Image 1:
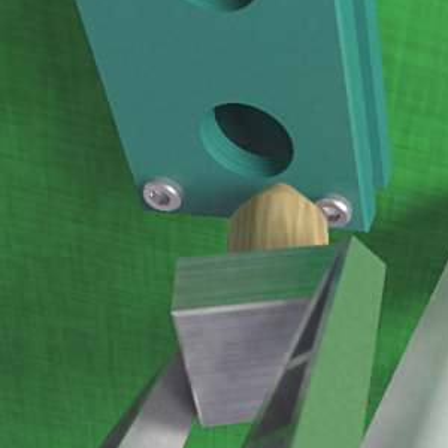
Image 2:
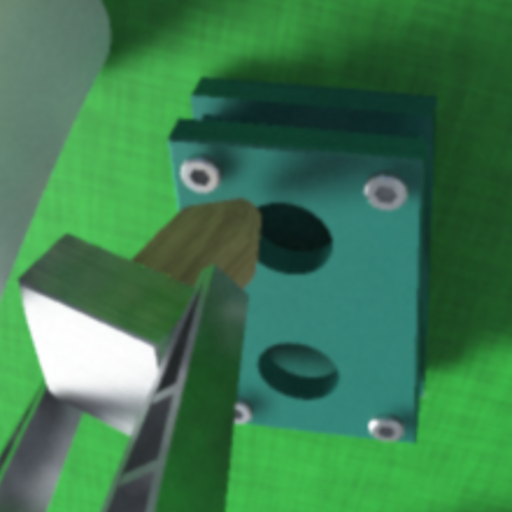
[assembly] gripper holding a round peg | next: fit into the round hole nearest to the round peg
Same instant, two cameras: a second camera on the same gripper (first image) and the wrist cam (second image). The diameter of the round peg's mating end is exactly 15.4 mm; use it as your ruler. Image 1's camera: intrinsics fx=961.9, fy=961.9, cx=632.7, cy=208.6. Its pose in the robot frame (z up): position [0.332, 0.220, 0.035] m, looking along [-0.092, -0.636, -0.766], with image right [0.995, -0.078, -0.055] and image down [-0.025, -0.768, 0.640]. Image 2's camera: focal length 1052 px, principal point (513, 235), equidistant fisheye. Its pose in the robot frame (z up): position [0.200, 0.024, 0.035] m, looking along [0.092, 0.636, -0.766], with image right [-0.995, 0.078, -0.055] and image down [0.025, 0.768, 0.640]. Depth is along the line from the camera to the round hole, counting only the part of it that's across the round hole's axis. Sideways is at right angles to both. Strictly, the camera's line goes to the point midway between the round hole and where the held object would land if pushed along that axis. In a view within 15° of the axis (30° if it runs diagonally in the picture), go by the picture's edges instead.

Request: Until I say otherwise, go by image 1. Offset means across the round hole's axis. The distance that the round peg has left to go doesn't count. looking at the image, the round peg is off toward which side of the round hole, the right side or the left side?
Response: the right side

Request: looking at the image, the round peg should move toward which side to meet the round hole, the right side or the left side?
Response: the left side

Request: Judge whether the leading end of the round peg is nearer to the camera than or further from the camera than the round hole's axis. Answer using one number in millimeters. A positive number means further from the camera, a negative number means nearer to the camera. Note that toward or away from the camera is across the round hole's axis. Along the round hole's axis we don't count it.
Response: 4.3

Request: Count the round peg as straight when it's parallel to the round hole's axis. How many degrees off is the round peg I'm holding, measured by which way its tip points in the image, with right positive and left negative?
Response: -15.8°

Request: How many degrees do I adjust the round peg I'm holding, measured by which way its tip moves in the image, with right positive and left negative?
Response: 15.8°
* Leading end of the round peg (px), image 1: (278, 195)
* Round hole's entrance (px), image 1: (247, 141)
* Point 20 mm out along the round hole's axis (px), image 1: (199, 218)
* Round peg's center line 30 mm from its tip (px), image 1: (278, 320)
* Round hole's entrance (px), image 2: (286, 239)
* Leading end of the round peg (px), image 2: (246, 212)
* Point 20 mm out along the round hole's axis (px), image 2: (258, 324)
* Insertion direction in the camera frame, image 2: [0.05, -0.64, 0.77]
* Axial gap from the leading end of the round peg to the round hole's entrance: 3.7 mm
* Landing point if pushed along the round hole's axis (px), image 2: (252, 198)
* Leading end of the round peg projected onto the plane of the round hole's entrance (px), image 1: (285, 182)

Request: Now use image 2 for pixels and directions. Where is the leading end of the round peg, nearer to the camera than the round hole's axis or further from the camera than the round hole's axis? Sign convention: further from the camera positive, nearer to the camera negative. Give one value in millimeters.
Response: -5.9

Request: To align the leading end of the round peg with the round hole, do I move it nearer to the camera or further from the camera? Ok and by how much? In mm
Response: Further, 5.9 mm
